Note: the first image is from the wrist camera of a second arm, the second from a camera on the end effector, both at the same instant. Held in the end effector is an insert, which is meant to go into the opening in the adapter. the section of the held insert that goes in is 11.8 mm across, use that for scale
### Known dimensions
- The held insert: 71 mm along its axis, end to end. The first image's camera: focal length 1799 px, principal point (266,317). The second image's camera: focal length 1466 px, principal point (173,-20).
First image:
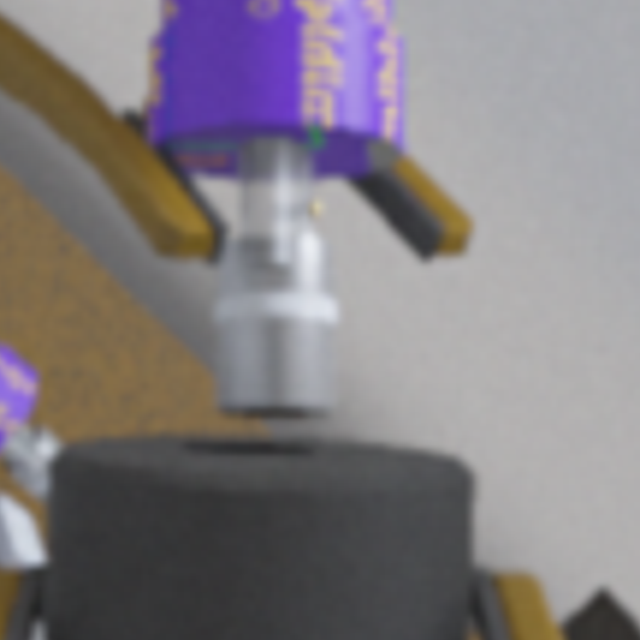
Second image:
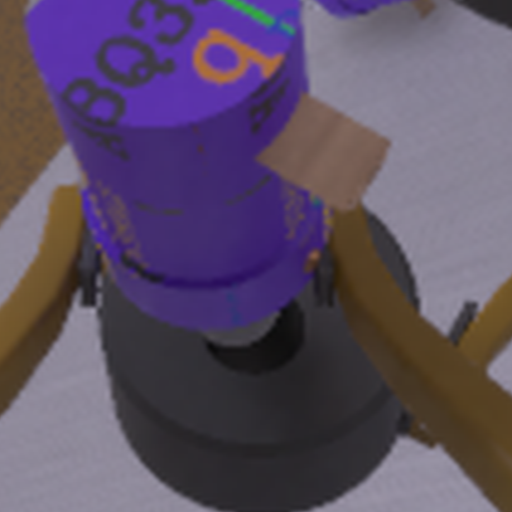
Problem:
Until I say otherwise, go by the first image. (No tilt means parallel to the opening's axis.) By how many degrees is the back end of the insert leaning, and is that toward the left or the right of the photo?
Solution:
2°, toward the left.

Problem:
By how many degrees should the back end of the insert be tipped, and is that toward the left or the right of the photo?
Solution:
2°, toward the right.

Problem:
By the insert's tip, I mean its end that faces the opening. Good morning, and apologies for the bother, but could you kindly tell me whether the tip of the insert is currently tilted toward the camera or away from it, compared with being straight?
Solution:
Toward

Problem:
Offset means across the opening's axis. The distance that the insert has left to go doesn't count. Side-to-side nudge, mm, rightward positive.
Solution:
-2.7 mm
